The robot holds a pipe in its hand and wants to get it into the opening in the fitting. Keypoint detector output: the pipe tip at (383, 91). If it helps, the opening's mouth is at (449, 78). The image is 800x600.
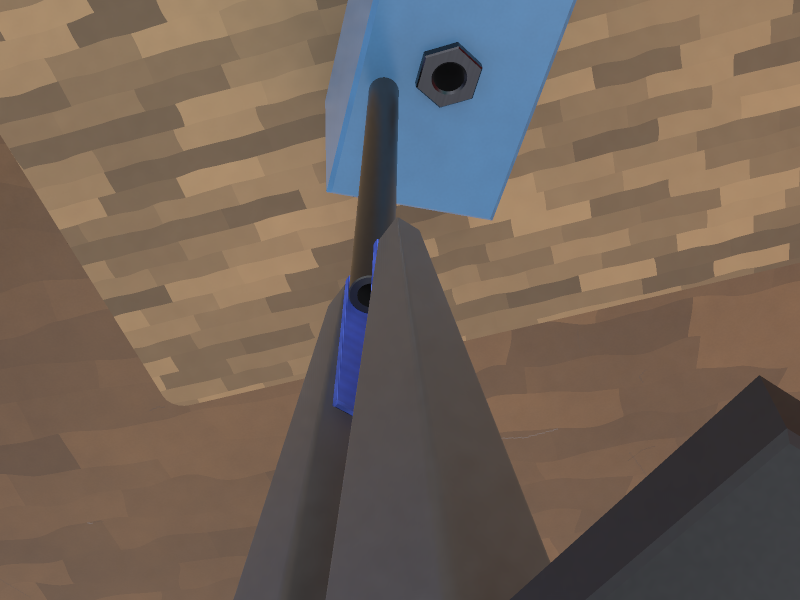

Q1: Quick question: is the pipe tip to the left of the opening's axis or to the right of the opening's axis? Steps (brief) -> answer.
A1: Tip at (383, 91), opening at (449, 78)
Gap along the axis ≈ 0.8 mm
Pushed straight in, it lands at (383, 90)
Its miss has a component of 66.8 px left
Scale that way ≈ 3.77 px/mm
Offset = 66.8 / 3.77 = 17.7 mm
=> Left
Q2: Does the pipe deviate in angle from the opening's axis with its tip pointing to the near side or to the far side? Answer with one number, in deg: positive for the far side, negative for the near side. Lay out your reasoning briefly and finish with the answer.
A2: If it were straight, the pipe would be seen about 28° from end-on
It's seen about 20° from end-on
Its back end leans 28 - 20 = 8° to the near side, so its tip points to the far side
=> 8
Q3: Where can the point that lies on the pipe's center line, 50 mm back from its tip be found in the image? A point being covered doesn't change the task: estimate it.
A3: (378, 171)
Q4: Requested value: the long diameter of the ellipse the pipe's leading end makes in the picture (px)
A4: 30 px
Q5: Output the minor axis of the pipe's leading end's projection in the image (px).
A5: 29 px
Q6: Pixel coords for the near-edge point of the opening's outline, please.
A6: (447, 64)
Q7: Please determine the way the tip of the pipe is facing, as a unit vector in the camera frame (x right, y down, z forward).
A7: [0.01, -0.53, 0.85]
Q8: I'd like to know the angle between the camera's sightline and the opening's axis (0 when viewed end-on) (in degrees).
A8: 28°
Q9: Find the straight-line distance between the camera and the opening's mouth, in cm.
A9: 25.7 cm
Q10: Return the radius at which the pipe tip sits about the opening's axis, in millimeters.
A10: 17.7 mm
